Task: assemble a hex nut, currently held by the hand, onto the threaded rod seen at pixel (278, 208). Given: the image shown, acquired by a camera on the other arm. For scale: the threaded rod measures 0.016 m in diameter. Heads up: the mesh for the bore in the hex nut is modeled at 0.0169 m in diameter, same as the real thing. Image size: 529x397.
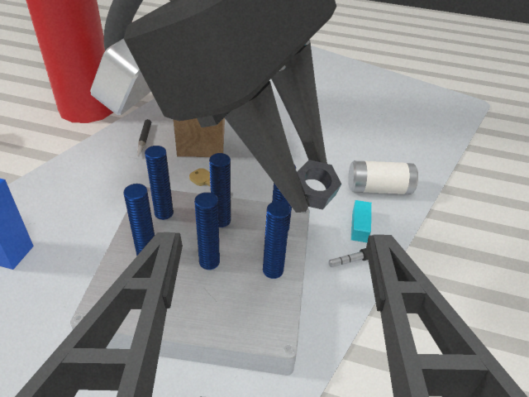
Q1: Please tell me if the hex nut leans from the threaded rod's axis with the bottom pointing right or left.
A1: left
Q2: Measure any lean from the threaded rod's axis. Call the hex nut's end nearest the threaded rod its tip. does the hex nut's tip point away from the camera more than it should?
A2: yes
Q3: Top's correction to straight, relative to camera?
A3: 16° away from the camera.
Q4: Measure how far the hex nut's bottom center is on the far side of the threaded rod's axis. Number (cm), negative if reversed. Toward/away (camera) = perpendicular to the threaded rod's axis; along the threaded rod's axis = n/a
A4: 0.66
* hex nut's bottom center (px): (313, 190)
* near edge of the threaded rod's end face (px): (277, 216)
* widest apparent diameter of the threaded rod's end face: 22 px
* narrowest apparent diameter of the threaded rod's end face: 15 px
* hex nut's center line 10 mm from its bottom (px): (316, 182)
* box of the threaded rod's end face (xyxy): [267, 201, 289, 216]
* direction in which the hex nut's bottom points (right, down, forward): [-0.14, 0.50, 0.85]
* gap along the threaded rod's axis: 1.33 cm
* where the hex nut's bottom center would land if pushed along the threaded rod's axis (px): (311, 205)
